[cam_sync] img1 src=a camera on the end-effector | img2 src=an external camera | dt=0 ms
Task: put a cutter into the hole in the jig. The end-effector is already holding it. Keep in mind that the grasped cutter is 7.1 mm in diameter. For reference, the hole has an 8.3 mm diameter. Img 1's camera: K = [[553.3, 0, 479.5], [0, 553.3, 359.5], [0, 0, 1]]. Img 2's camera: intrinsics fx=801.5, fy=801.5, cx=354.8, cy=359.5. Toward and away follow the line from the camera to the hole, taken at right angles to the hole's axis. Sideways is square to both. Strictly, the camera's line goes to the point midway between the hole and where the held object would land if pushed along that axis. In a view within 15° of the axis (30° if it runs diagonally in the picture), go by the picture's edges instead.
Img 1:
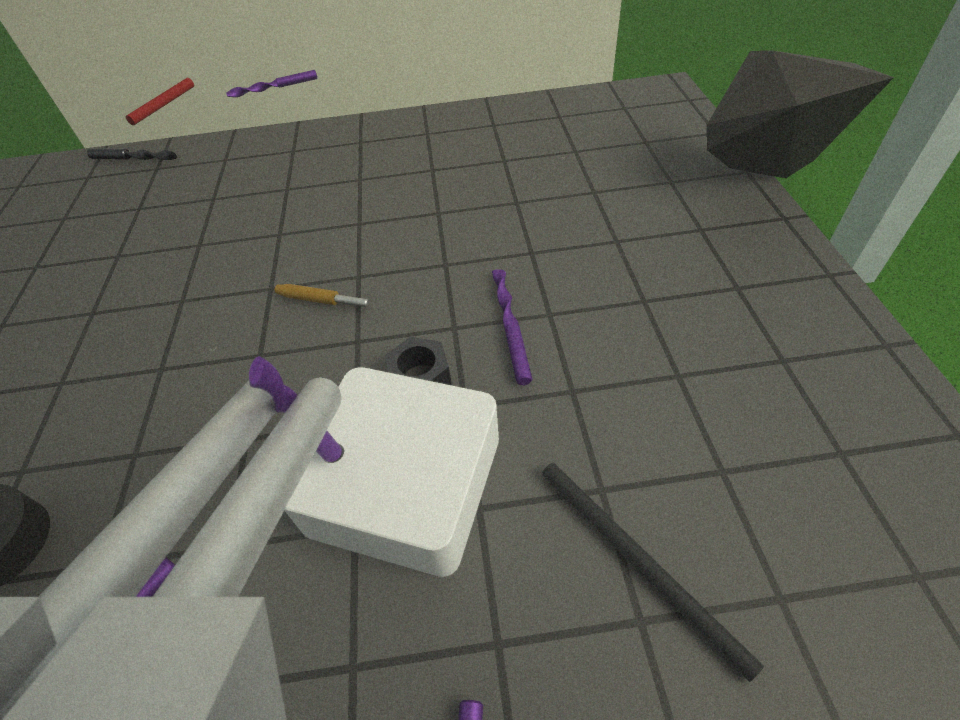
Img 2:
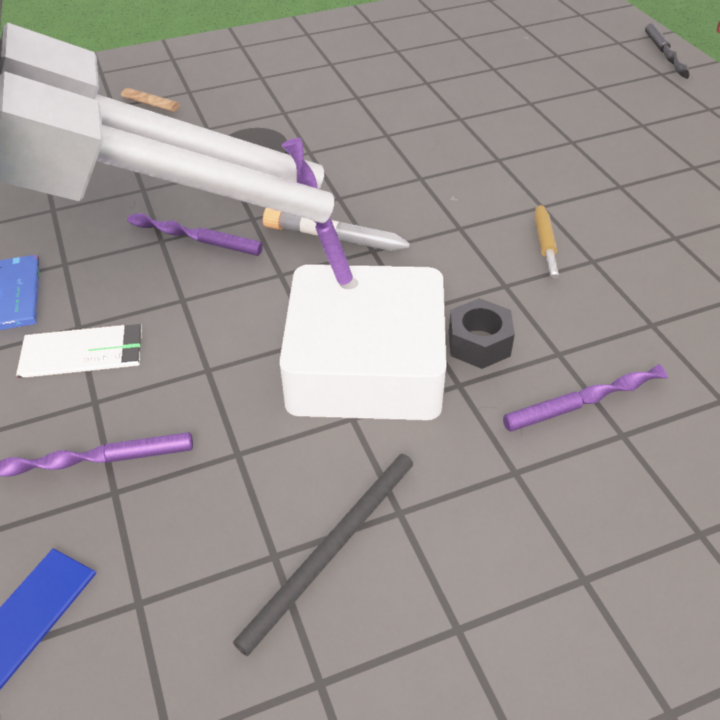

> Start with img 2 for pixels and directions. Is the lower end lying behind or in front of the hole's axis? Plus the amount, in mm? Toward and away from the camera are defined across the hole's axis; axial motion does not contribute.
1.1 mm in front
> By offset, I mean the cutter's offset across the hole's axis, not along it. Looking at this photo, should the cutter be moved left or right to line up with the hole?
It should be moved right.
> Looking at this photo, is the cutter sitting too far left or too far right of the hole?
It's sitting too far left.
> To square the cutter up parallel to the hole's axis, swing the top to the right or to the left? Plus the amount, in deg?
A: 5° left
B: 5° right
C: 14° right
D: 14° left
C
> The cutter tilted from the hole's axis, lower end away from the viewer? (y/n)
Yes
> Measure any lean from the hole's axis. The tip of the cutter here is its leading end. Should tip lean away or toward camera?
toward
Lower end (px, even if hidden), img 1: (331, 452)
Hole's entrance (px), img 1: (332, 452)
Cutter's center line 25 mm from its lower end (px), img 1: (312, 431)
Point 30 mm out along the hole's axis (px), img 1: (307, 405)
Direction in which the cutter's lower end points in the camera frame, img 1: [0.00, 0.42, 0.91]
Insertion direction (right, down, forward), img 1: [0.07, 0.63, 0.77]
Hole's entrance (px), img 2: (348, 283)
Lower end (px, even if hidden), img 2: (345, 279)
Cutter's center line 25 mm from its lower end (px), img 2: (328, 237)
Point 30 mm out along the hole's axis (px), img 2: (347, 225)
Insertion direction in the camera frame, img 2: [0.01, 0.69, 0.73]
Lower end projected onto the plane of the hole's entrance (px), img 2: (345, 285)
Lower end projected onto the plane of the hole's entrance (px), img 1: (334, 456)
